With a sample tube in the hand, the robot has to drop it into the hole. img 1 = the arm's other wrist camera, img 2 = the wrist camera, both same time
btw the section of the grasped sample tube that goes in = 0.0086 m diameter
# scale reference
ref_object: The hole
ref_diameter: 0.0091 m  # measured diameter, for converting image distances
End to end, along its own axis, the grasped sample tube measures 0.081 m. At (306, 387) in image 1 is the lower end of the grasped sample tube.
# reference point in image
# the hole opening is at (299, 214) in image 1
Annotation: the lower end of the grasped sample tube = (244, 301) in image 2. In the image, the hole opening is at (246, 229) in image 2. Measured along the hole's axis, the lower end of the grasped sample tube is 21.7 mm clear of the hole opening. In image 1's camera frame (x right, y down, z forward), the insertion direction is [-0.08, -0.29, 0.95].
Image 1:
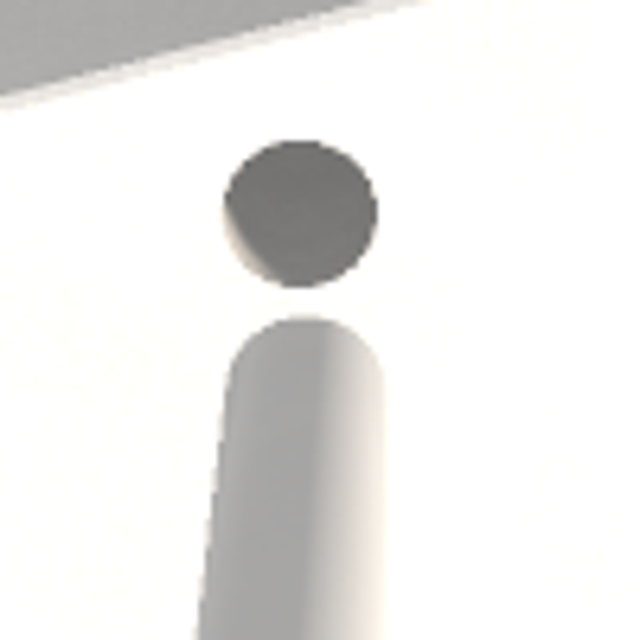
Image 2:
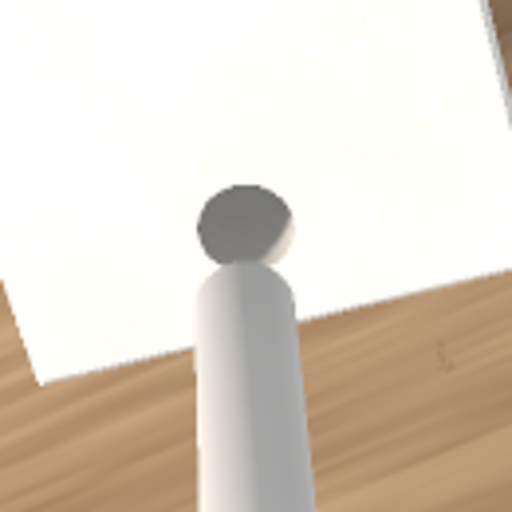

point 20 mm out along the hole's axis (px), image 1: (305, 324)
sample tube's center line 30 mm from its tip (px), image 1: (294, 588)
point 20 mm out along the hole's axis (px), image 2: (245, 323)
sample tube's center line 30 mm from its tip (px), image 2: (256, 484)
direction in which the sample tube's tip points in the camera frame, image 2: [-0.11, -0.45, 0.89]
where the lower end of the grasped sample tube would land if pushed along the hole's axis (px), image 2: (245, 200)
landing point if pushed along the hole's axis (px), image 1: (300, 262)
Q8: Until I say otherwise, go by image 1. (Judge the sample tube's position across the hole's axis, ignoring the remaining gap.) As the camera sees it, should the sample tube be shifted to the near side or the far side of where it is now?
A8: the near side
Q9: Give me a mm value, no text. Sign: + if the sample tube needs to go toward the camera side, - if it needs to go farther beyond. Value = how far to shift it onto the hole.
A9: 2.9
